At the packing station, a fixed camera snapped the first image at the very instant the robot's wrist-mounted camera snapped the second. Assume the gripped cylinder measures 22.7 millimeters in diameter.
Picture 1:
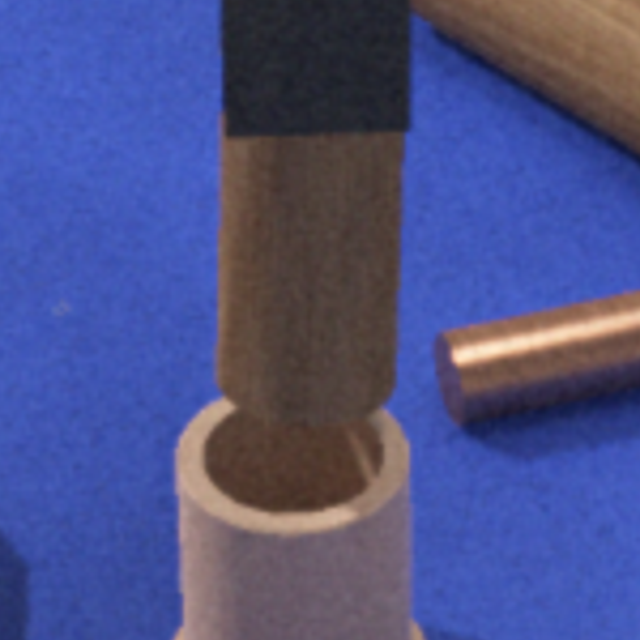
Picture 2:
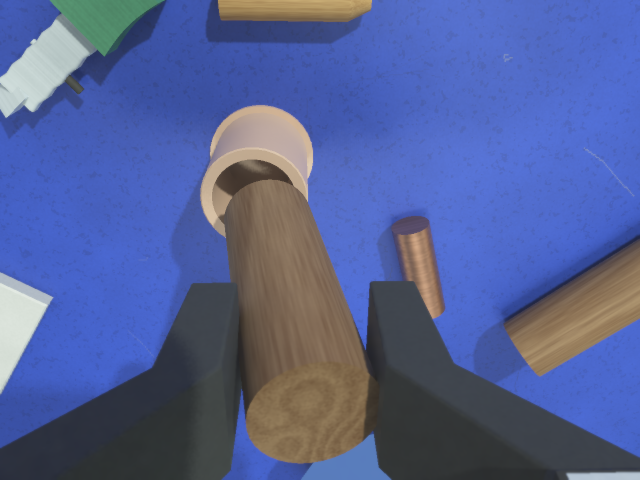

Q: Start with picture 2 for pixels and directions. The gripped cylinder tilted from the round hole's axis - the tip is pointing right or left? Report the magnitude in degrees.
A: 10 degrees left
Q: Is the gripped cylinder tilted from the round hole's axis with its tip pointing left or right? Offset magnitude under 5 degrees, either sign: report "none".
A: Left
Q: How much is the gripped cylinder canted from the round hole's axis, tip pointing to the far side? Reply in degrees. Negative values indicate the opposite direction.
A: -1
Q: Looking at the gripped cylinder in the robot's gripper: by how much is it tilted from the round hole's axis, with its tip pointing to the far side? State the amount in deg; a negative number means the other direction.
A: -1
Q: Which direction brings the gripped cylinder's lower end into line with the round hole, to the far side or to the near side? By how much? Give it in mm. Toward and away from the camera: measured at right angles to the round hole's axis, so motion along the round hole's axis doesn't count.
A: 1.3 mm to the near side
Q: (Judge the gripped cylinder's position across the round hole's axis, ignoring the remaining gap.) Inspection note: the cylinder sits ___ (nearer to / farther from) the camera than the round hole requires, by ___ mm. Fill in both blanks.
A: Farther from, 1.3 mm
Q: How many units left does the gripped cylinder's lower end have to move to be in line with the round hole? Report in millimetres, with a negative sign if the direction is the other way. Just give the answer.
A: 4.4
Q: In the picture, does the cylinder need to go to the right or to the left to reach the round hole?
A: It needs to go to the left.
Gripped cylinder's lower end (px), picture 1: [306, 379]
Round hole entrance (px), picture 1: [292, 454]
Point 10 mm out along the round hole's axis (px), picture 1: [291, 391]
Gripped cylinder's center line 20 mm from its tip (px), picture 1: [310, 237]
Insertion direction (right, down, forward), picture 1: [0.03, 0.87, 0.49]
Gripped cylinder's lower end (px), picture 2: [268, 219]
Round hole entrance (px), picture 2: [254, 199]
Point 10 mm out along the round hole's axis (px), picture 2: [251, 215]
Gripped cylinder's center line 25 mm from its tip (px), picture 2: [280, 271]
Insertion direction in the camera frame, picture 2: [-0.03, -0.46, 0.89]
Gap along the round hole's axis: 8.5 mm
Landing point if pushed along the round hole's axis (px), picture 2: [269, 206]
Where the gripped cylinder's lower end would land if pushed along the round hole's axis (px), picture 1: [307, 432]
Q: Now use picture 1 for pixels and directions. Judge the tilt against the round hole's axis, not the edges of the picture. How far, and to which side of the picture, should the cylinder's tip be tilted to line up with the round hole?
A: 3° to the right
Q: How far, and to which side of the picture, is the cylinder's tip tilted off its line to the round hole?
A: 3° to the left
